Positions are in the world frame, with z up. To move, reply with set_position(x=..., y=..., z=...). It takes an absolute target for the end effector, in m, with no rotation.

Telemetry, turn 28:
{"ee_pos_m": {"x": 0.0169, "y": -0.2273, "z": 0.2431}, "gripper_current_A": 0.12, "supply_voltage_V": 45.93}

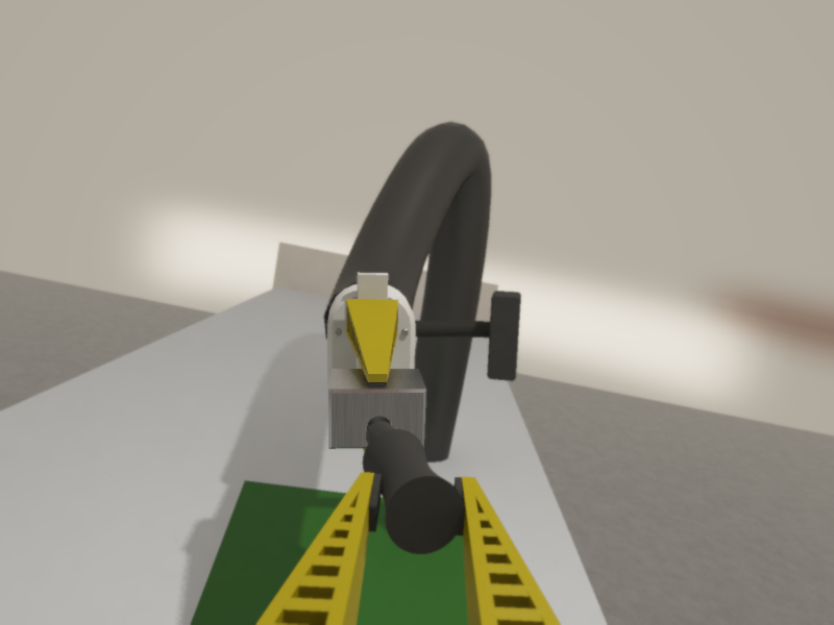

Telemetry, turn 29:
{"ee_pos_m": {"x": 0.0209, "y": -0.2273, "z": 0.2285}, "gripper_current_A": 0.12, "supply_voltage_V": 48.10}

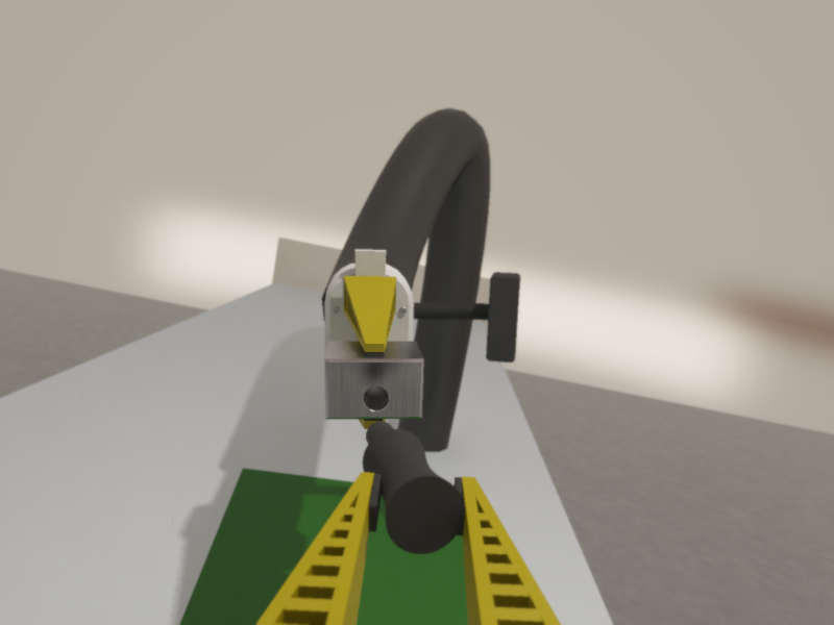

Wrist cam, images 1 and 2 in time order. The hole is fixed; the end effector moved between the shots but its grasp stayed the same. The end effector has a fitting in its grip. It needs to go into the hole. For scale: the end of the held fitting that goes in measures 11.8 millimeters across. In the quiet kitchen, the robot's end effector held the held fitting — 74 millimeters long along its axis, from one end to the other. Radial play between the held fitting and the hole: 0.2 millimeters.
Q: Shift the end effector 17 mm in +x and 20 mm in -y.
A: set_position(x=0.0379, y=-0.2473, z=0.2285)

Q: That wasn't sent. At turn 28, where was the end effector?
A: {"x": 0.0169, "y": -0.2273, "z": 0.2431}
